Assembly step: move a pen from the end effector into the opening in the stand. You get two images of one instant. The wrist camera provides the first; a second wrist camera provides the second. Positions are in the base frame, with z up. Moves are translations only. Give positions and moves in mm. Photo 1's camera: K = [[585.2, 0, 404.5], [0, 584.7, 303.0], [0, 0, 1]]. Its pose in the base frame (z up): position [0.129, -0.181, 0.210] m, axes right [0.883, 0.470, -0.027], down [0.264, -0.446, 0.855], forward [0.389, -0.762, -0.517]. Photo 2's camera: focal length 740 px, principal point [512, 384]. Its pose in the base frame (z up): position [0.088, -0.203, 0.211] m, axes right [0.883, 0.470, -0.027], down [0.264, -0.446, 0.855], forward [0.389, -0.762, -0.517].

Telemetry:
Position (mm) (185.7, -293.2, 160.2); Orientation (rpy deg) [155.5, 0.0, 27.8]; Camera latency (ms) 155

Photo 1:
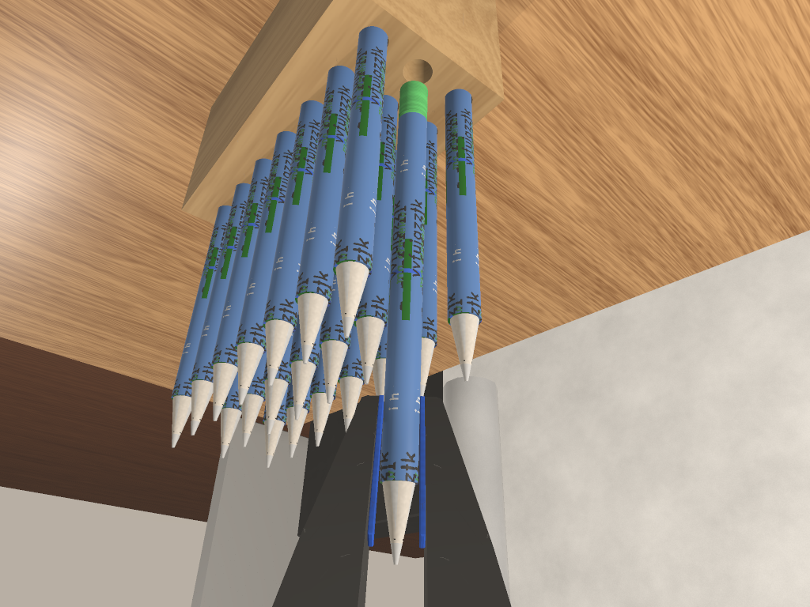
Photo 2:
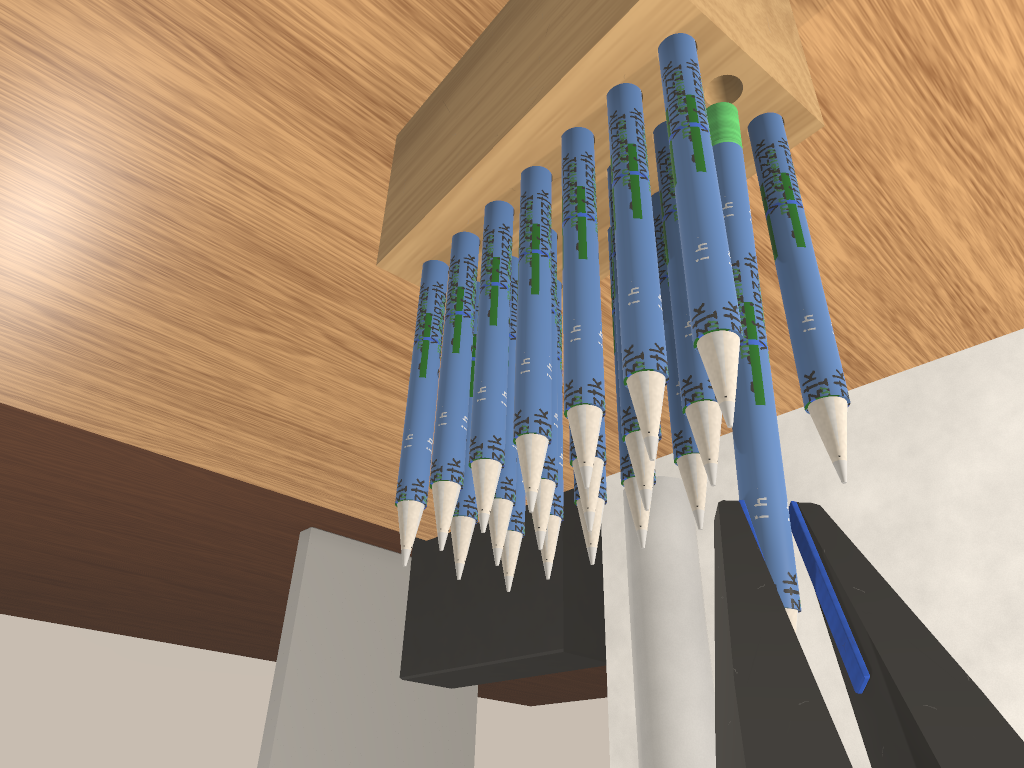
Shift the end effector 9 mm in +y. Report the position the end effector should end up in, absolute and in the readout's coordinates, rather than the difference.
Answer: (185.7, -284.2, 160.2)

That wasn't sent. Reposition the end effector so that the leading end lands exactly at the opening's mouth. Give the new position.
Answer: (185.4, -290.6, 155.6)
